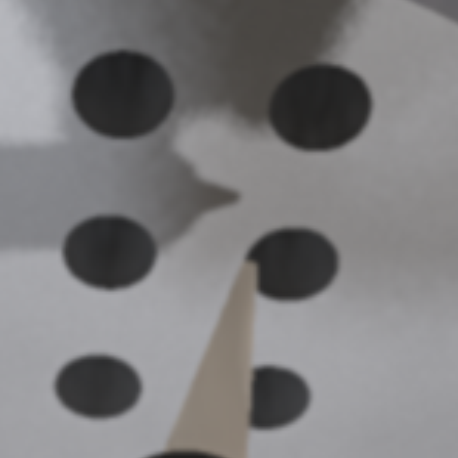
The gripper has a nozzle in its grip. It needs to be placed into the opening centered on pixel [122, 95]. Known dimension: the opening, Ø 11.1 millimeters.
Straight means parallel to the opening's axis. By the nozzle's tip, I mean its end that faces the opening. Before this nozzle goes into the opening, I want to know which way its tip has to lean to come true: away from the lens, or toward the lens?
Away from the lens
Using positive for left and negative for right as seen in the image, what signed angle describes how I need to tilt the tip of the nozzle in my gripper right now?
10°
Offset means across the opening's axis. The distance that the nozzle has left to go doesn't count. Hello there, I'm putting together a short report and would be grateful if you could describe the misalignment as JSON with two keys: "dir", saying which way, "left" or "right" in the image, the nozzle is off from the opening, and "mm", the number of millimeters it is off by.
{"dir": "right", "mm": 13}
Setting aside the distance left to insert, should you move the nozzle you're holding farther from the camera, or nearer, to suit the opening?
Nearer
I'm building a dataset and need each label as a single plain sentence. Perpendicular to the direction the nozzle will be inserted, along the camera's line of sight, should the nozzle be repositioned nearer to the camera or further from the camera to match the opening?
It should be repositioned nearer to the camera.
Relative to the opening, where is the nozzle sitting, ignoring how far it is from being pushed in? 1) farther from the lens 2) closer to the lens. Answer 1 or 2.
1
